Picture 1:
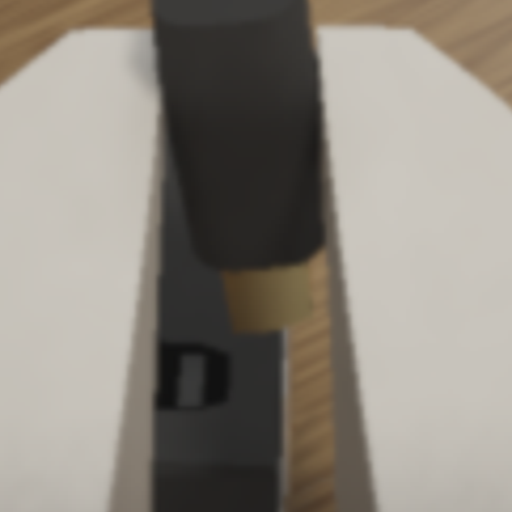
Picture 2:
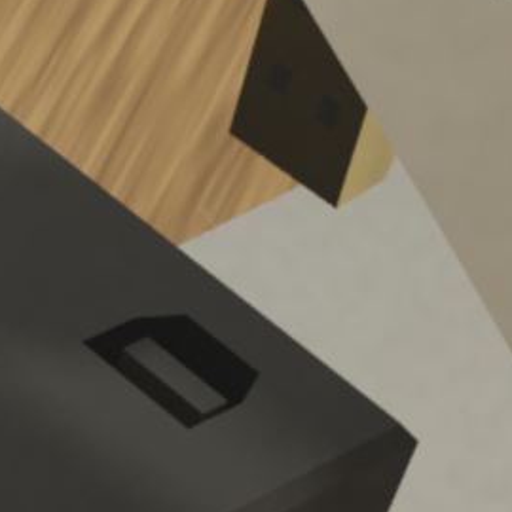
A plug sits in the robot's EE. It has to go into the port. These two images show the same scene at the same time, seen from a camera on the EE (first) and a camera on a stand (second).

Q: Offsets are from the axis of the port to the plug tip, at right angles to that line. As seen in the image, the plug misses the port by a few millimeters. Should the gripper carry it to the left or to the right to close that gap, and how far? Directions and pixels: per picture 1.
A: To the left, 8.0 mm
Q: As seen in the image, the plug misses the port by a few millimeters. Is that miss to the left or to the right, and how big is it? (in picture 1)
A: To the right, 8.0 mm
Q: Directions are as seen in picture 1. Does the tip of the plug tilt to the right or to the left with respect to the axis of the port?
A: Right
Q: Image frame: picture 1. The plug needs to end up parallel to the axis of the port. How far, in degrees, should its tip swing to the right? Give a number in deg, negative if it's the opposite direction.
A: -6
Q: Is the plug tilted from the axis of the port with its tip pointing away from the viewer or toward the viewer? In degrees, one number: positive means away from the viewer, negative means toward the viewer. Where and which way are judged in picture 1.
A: -1
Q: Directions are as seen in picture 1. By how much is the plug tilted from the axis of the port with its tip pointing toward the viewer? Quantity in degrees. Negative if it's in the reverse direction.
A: 1
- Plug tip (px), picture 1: (272, 298)
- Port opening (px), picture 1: (191, 376)
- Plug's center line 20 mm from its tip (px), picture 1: (250, 146)
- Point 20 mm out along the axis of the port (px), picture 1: (184, 248)
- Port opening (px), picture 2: (179, 364)
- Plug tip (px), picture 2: (321, 149)
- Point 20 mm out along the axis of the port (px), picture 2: (284, 81)
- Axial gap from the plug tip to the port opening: 12.2 mm
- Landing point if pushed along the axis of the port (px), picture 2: (257, 315)
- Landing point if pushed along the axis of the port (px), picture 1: (270, 372)
